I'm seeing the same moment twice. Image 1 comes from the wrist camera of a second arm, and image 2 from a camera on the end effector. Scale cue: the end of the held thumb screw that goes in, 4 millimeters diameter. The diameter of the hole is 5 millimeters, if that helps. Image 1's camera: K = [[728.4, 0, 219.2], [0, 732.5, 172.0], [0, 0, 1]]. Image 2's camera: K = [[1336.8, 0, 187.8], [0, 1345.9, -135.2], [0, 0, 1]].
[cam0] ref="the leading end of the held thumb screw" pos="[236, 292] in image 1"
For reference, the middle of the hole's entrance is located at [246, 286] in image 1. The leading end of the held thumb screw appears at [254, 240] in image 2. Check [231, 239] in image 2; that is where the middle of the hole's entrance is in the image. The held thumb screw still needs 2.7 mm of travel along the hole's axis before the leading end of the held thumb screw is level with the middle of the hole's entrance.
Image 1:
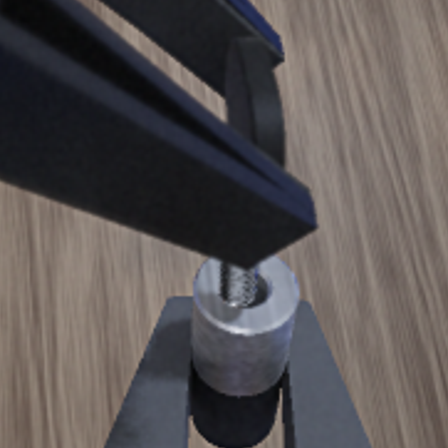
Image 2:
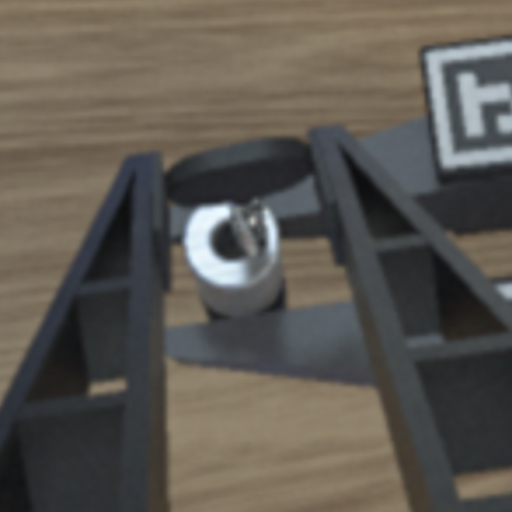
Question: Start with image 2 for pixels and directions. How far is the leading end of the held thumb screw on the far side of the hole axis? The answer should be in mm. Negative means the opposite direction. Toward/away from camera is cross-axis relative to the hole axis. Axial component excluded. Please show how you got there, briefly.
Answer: Image 2: leading end at [254, 240], hole at [231, 239]
Image 1: leading end at [236, 292], hole at [246, 286]
Let g be the gap along the axis, d the offset away from image 2's camera, and s the offset to the right in image 2
s ≈ 2.6 mm
In image 2 it looks -0.8 mm out along the axis: 0.3 g + 0.95 d - 0.03 s = -0.8
In image 1 it looks -0.8 mm out along the axis: 0.6 g + 0.19 d - 0.78 s = -0.8
Solving: g = 2.5 mm, d = -1.6 mm
=> -1.6
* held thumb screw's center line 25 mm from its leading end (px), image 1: [254, 100]
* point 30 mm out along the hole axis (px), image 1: [269, 57]
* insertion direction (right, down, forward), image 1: [-0.04, 0.71, 0.70]
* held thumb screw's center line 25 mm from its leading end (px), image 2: [236, 166]
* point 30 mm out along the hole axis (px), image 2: [210, 149]
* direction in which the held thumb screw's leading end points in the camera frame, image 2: [0.11, 0.54, 0.84]
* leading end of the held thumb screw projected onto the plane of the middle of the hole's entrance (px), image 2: [255, 247]
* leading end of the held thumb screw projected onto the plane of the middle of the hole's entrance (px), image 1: [235, 307]
